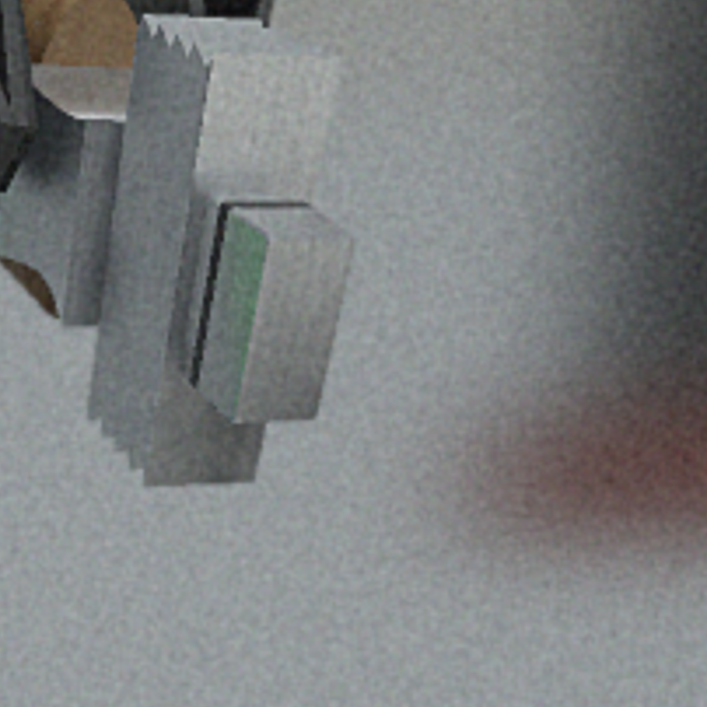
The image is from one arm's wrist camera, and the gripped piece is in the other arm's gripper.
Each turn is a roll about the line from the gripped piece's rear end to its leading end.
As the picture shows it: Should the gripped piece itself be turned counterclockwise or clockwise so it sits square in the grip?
Clockwise
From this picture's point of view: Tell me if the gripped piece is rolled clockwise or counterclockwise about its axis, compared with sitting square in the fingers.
Counterclockwise
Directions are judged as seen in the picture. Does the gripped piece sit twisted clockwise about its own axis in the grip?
No
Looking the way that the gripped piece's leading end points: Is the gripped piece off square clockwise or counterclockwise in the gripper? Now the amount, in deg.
Clockwise, 9°
